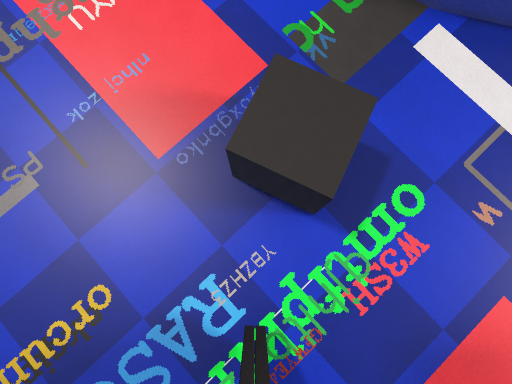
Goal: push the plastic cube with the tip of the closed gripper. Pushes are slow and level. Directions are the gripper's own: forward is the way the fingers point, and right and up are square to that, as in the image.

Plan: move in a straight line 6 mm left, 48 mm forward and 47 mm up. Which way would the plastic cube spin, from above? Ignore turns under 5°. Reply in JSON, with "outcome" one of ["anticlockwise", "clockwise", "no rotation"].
{"outcome": "clockwise"}
